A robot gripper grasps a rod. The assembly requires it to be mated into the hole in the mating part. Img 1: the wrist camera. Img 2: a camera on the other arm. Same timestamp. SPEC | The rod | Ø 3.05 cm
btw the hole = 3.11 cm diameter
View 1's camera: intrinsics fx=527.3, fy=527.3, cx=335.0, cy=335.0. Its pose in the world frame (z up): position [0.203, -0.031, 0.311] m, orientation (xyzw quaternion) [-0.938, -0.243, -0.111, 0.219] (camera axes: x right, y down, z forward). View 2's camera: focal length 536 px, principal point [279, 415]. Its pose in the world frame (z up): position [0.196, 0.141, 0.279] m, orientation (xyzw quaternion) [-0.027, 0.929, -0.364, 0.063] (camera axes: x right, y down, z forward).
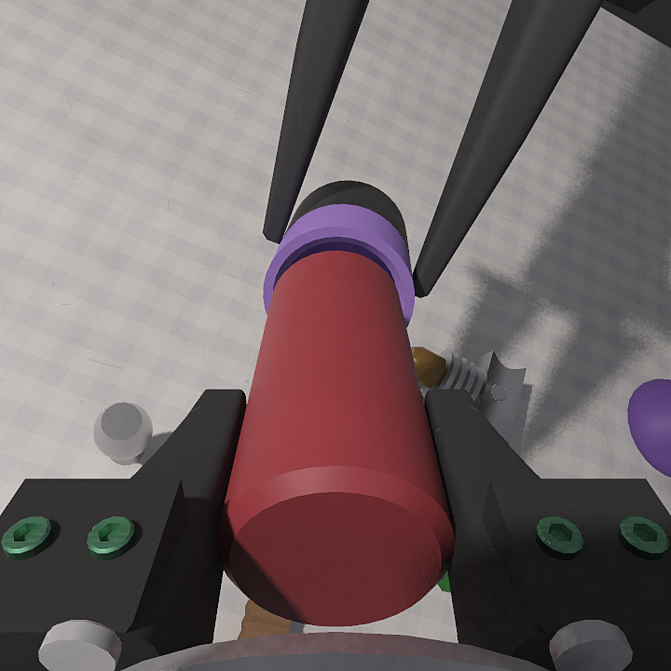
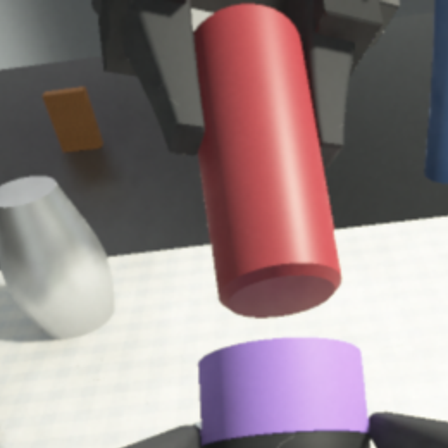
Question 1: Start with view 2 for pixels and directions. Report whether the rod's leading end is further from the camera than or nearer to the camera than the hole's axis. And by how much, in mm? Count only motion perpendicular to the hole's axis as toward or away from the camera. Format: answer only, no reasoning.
5 mm nearer

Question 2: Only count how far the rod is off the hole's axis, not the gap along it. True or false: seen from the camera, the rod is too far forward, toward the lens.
True

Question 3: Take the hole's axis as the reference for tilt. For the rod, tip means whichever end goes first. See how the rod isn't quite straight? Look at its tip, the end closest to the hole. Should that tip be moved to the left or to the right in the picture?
Left
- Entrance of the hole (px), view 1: [338, 300]
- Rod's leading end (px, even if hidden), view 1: [335, 307]
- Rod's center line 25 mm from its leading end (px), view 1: [335, 367]
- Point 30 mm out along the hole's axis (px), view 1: [328, 360]
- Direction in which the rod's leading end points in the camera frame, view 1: [0.00, -0.51, 0.86]
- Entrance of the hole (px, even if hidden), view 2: [279, 361]
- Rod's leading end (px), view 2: [281, 298]
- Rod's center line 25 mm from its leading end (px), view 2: [266, 204]
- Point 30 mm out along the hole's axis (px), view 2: [271, 248]
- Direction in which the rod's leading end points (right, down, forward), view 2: [0.15, 0.98, -0.15]
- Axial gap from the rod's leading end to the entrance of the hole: 14 mm
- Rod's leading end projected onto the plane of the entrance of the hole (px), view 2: [286, 356]
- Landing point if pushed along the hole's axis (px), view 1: [339, 283]

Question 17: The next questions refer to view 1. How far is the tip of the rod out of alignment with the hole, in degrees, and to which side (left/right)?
4 degrees, left

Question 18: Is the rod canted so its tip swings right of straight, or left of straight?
Left
